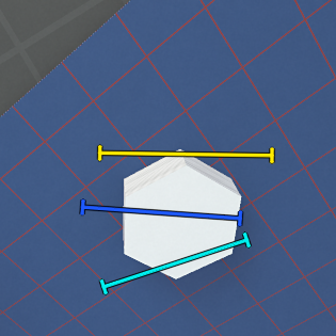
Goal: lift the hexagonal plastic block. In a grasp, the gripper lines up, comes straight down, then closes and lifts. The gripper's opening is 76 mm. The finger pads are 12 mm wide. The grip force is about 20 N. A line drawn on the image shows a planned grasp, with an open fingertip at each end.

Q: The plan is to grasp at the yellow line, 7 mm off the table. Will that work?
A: No
